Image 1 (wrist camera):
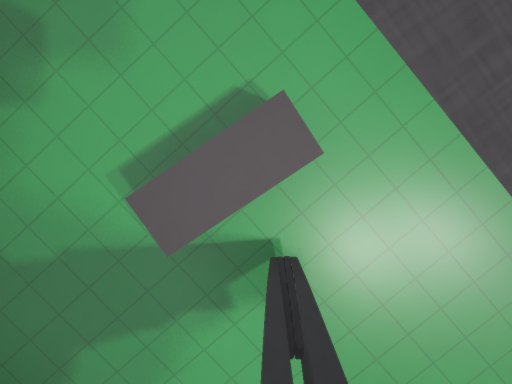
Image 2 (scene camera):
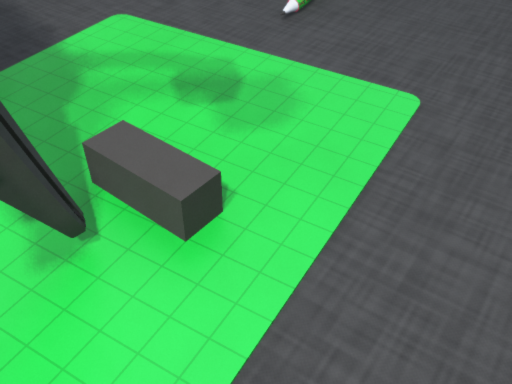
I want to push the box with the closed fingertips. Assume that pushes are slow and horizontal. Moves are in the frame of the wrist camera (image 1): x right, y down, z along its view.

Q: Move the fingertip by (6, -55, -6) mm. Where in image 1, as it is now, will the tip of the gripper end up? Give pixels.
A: (300, 116)

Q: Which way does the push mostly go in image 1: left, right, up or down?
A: up

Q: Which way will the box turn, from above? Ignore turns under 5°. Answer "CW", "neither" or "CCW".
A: CCW

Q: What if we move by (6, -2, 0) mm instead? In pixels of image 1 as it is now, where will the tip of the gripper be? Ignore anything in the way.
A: (299, 256)
